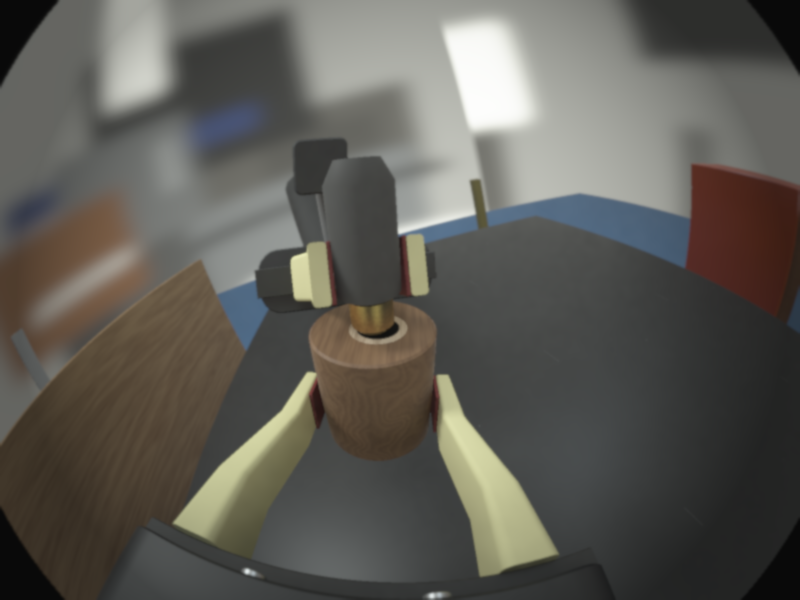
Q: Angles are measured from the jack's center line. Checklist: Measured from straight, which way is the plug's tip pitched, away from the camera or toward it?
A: The tip is pitched 2° away from the camera.

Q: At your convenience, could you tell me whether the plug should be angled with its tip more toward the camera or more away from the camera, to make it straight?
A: Toward

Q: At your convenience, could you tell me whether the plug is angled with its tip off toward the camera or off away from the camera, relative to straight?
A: Away

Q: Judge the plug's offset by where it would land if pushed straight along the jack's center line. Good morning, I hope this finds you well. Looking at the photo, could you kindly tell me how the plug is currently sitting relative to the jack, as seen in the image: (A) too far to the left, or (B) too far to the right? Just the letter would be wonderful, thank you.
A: A

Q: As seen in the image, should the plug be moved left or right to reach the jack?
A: Right

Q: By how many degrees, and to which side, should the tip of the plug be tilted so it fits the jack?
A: 3° to the left

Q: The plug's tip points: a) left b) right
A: b

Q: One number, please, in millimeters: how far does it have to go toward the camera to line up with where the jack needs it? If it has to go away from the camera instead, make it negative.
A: -1.8 mm
